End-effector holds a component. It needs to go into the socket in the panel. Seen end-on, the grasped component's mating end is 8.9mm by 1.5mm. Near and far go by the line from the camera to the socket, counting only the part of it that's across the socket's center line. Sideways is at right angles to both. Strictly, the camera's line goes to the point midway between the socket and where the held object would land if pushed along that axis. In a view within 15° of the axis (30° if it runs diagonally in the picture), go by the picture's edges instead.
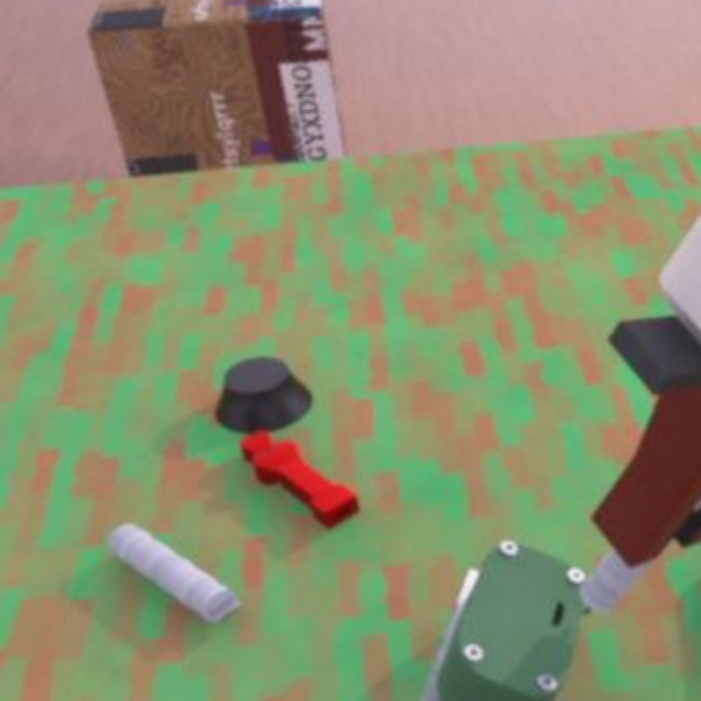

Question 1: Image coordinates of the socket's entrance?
(558, 614)

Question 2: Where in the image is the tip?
(588, 608)

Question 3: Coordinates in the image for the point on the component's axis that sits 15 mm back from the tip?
(613, 577)

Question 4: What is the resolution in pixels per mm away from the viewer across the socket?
2.5

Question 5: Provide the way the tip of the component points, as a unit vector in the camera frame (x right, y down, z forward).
[-0.50, 0.65, 0.58]

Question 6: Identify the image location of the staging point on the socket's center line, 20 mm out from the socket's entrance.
(583, 572)

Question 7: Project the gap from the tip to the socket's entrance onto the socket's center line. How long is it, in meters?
0.006 m

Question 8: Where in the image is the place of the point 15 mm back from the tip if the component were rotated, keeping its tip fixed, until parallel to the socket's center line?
(607, 576)

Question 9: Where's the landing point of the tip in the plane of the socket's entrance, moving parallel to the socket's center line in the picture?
(580, 620)

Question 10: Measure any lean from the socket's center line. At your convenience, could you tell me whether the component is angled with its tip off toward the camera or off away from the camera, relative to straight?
Toward

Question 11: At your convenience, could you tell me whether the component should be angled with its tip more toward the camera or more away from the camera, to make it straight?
Away

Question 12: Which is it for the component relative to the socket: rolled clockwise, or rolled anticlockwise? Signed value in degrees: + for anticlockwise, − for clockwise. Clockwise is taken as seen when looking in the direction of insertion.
-11

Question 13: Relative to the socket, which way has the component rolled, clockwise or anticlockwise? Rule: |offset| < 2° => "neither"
clockwise

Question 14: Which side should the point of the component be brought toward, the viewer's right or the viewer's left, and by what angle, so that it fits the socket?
The viewer's right, 6°

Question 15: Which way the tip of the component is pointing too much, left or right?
It points too much to the left.
